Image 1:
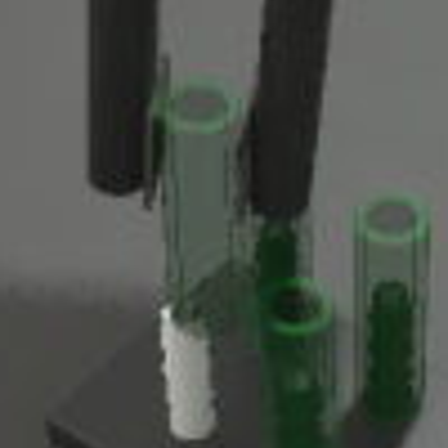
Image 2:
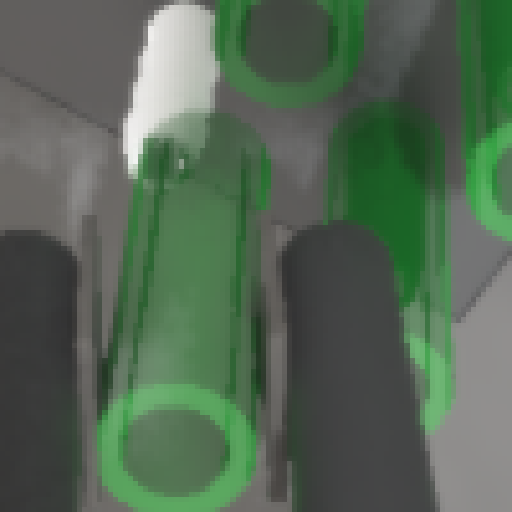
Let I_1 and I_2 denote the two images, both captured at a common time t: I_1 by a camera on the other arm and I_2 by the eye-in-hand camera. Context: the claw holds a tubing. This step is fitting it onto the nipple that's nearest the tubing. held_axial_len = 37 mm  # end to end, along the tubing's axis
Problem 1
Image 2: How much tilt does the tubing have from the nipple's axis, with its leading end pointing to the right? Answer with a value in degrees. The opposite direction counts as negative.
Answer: -2
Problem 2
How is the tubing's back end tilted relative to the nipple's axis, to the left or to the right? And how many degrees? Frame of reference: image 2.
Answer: right, 2 degrees
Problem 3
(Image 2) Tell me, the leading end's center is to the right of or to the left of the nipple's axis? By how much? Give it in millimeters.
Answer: right, 3.4 mm
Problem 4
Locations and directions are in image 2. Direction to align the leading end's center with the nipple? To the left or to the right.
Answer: left
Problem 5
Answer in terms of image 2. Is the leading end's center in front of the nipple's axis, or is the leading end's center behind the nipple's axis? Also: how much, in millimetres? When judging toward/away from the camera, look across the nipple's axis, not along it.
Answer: in front, 0.6 mm
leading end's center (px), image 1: (206, 313)
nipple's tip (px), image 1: (181, 313)
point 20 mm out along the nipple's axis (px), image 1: (171, 206)
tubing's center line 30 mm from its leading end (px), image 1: (199, 149)
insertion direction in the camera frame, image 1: [-0.01, 0.63, 0.78]
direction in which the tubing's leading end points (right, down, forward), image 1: [-0.04, 0.62, 0.78]
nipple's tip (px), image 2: (159, 163)
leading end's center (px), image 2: (204, 166)
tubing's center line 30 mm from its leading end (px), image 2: (181, 386)
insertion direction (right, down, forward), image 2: [0.06, -0.45, 0.89]
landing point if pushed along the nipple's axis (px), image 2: (204, 164)
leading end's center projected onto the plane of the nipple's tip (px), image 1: (207, 315)
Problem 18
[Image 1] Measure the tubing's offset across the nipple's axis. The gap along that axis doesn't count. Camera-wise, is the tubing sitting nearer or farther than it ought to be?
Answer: nearer
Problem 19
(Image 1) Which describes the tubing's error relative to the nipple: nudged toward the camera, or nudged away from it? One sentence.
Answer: It's nudged toward the camera.
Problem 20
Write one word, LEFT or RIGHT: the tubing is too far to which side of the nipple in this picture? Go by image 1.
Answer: RIGHT
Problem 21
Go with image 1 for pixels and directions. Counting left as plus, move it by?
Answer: 3.4 mm
